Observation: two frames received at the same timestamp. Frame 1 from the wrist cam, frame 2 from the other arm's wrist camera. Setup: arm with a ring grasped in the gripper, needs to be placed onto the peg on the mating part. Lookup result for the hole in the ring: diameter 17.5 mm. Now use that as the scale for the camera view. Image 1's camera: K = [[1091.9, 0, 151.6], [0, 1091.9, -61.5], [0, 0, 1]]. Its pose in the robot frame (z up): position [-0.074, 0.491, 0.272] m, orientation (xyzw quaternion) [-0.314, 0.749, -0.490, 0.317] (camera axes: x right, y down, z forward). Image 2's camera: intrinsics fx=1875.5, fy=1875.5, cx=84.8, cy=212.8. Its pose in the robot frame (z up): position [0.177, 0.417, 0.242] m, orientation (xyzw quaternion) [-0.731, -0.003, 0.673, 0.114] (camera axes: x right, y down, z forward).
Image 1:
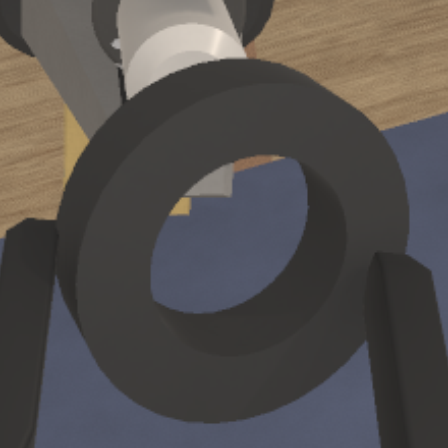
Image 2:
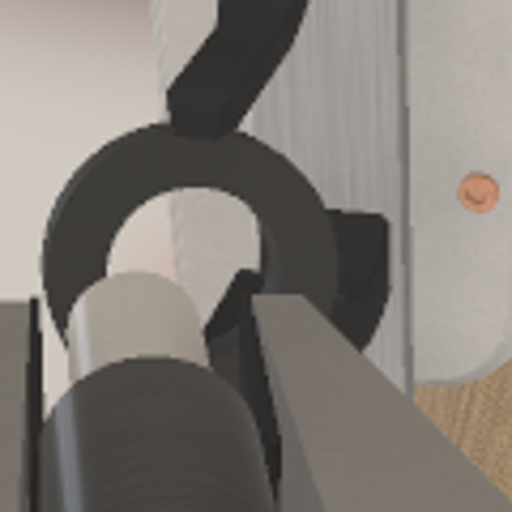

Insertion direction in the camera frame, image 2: [0.03, 0.41, -0.91]
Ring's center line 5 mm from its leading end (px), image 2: [186, 265]

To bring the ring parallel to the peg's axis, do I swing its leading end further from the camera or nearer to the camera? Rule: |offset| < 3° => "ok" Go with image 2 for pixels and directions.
Further

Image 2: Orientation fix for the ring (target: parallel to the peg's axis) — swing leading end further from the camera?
Yes
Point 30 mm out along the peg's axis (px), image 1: [238, 266]
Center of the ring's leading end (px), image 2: [194, 274]
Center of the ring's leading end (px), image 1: [218, 220]
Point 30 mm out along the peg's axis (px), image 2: [116, 192]
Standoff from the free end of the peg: 12 mm
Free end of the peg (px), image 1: [191, 91]
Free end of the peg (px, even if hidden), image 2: [132, 321]

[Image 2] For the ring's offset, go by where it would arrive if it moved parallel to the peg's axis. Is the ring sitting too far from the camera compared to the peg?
Yes
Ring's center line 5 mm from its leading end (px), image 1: [242, 246]
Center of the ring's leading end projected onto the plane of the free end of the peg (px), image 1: [201, 156]
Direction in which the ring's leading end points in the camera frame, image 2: [0.09, 0.15, -0.98]

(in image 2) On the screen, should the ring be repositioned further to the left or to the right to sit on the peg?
It should be repositioned further to the left.

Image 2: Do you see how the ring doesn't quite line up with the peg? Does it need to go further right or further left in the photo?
It needs to go further left.
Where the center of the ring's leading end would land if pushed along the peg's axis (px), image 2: [205, 331]

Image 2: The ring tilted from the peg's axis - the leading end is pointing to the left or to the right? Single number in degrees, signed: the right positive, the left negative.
6

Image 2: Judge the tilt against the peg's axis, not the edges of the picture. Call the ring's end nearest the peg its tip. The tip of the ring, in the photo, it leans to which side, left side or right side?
right
